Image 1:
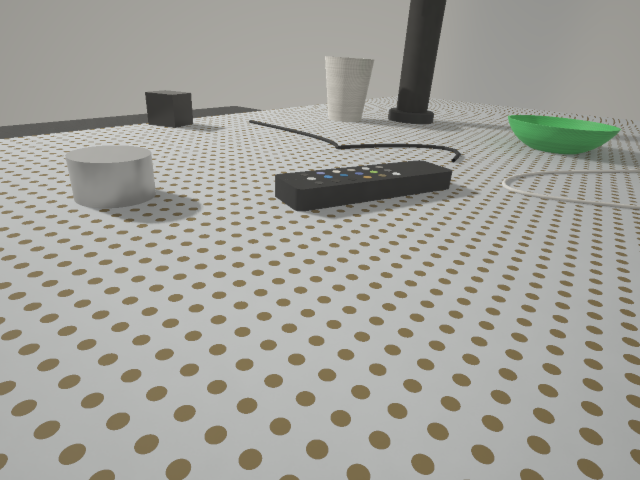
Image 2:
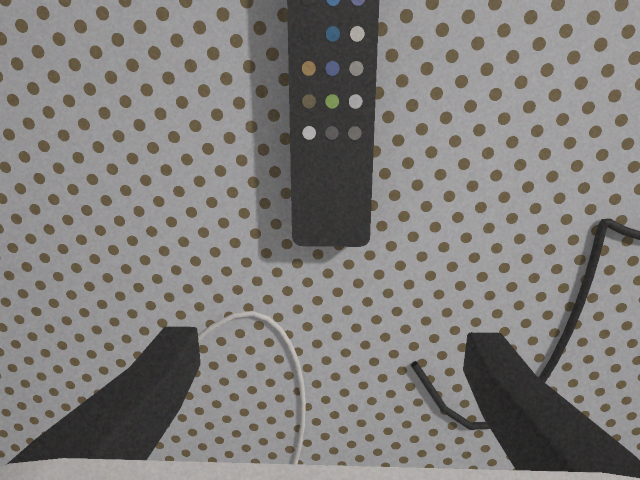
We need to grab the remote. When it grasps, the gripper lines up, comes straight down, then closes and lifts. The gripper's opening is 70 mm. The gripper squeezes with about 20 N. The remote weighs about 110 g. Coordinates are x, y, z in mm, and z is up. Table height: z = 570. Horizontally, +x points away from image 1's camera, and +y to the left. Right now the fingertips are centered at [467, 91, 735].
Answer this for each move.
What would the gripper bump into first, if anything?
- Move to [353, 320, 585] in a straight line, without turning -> The solid steel cylinder
